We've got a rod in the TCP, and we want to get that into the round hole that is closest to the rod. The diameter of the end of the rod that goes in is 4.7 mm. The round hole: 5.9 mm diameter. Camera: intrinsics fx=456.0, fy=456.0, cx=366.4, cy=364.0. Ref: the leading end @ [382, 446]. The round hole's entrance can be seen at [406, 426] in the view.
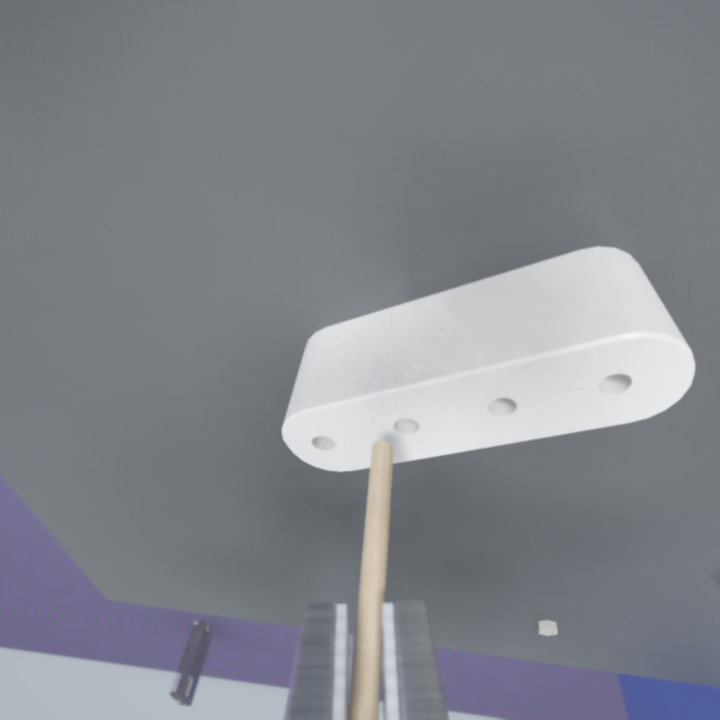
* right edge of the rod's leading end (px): [393, 447]
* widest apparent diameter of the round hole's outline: 26 px
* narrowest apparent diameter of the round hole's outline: 16 px
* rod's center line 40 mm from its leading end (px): [367, 663]
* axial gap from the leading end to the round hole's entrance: 6.5 mm
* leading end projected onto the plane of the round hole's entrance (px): [384, 423]
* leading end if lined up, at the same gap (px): [405, 450]
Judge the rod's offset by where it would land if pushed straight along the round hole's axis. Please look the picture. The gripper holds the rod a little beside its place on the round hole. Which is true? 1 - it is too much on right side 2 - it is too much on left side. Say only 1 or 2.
2
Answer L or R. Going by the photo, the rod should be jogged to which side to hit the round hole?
R
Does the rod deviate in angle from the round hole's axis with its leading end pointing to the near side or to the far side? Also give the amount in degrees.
near side, 7°
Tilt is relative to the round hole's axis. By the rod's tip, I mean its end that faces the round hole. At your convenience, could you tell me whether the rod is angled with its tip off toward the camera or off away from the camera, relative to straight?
Toward
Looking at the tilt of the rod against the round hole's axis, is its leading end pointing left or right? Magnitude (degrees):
left, 1°
